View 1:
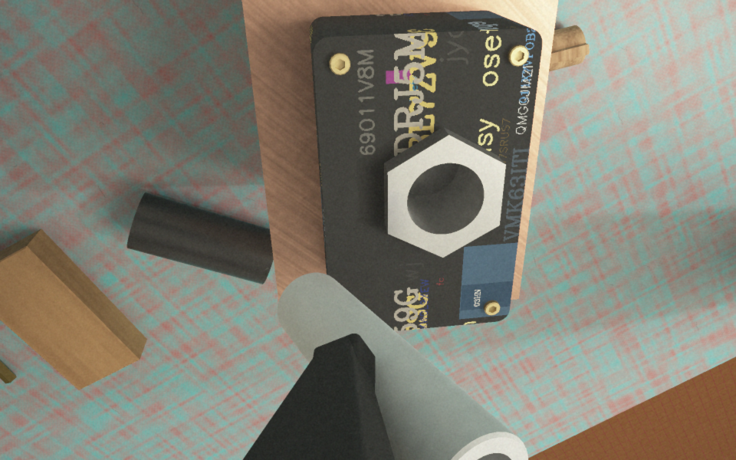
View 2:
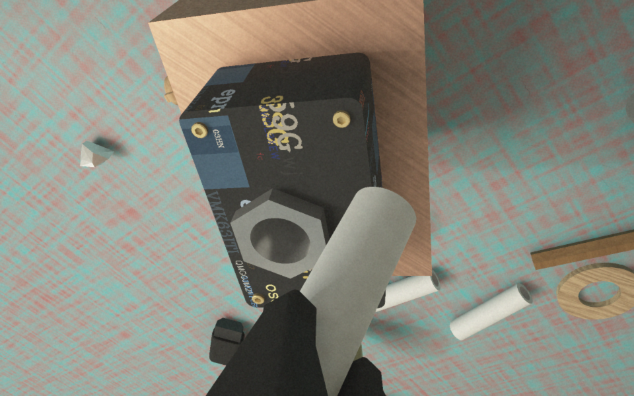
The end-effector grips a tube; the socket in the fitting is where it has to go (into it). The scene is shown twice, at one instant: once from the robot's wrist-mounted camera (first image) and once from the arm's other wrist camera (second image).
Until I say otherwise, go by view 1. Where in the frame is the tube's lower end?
(311, 306)
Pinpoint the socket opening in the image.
(445, 199)
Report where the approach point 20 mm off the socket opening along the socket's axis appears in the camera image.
(469, 241)
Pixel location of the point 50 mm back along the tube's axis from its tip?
(429, 431)
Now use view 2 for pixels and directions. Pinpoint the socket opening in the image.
(280, 241)
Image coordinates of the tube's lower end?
(384, 210)
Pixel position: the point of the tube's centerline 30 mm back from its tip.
(331, 312)
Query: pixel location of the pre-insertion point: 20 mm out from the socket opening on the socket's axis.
(264, 291)
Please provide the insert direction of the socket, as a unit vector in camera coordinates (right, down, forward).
[0.15, -0.60, 0.78]
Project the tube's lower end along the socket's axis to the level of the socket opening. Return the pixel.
(386, 184)
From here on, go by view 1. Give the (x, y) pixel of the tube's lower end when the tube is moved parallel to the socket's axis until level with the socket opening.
(310, 279)
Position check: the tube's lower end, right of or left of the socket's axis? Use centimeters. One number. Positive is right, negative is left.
-3.7
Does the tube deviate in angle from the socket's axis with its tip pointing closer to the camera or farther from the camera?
Farther
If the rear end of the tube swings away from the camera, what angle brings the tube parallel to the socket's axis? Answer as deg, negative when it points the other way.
6
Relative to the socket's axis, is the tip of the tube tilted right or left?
Left
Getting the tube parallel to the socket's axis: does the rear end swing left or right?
Left
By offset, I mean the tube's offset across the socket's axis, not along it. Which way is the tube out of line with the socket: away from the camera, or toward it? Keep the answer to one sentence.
It is out of line away from the camera.
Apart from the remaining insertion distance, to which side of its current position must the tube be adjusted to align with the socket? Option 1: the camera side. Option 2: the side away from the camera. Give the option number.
1
